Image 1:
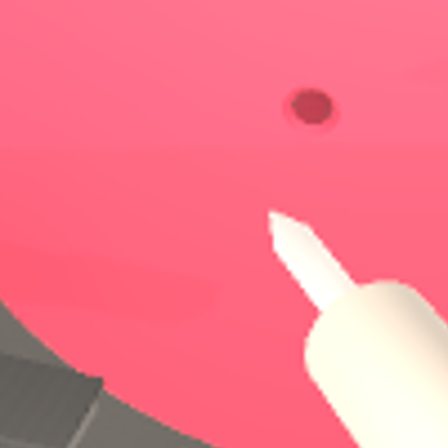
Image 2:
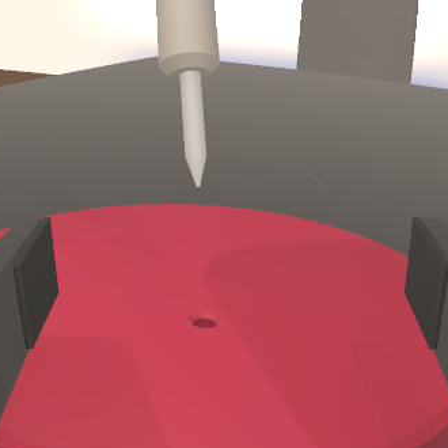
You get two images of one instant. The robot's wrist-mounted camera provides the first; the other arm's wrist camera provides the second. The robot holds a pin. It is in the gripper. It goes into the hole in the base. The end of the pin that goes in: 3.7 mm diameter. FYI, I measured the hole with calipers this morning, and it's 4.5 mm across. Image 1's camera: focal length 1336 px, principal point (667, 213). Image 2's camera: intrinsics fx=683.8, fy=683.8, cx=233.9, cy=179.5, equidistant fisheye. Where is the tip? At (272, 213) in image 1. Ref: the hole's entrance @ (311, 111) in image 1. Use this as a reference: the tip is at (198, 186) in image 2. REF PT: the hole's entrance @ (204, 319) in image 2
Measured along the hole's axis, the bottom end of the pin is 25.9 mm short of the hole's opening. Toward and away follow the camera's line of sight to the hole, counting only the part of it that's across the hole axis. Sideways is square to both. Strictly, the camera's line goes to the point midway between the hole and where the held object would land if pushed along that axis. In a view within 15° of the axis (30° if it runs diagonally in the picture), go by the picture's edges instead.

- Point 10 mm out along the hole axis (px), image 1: (296, 154)
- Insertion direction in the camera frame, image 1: [-0.07, -0.53, 0.85]
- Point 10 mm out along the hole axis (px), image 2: (207, 271)
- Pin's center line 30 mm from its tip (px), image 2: (187, 29)
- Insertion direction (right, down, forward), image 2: [-0.07, 0.96, 0.28]
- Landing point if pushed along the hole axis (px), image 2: (191, 319)
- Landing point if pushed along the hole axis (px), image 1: (314, 92)
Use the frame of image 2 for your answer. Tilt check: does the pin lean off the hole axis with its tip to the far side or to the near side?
Near side
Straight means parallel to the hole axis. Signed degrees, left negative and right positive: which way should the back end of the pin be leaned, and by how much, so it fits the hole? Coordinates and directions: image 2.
+8°
